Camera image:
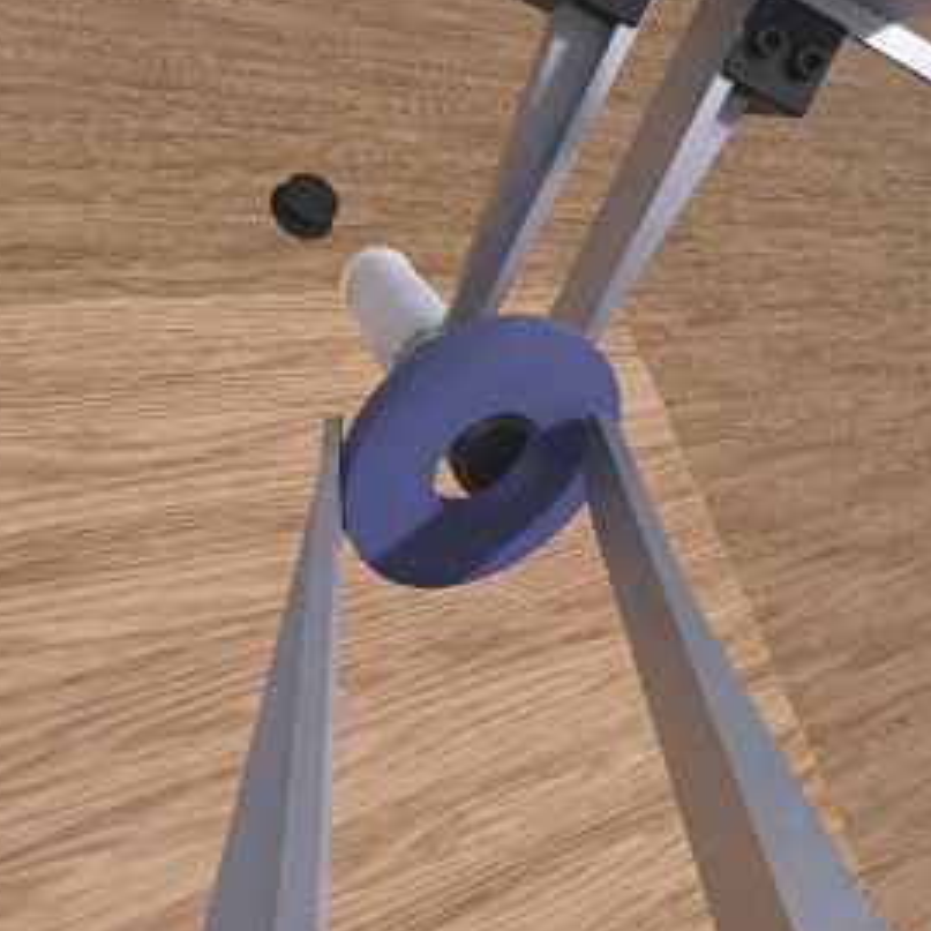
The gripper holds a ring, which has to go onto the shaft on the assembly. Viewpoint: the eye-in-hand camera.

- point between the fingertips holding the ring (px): x=463, y=438
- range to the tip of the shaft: 15.5 cm
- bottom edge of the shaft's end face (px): x=501, y=496

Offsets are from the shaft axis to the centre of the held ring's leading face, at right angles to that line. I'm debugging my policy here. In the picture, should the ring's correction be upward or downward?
Downward

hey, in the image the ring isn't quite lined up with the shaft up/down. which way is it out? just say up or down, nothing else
up
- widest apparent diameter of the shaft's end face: 74 px
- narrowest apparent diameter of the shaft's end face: 67 px

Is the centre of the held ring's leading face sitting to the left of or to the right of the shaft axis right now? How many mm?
7 mm left
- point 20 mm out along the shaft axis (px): x=543, y=520
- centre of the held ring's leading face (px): x=476, y=447

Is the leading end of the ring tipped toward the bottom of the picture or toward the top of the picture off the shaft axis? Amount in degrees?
15 degrees up

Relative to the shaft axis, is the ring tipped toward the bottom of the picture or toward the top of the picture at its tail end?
down
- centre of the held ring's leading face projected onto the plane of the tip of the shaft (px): x=462, y=426
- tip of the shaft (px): x=502, y=461
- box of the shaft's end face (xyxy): [466, 426, 537, 496]

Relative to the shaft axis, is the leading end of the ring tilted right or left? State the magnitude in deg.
15 degrees left

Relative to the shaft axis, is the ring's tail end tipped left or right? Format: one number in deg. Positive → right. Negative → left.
15
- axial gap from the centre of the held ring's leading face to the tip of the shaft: 9 mm
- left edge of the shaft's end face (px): x=465, y=463
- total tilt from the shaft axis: 22 degrees
